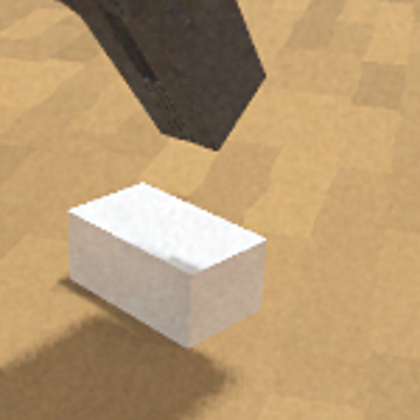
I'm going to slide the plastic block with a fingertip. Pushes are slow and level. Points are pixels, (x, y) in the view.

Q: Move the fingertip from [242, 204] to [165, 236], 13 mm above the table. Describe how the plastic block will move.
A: It slides, and turns counterclockwise by about 5° (seen from above).

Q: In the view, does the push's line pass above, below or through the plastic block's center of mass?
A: Above it

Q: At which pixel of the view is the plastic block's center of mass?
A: [163, 259]

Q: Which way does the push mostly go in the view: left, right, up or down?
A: left
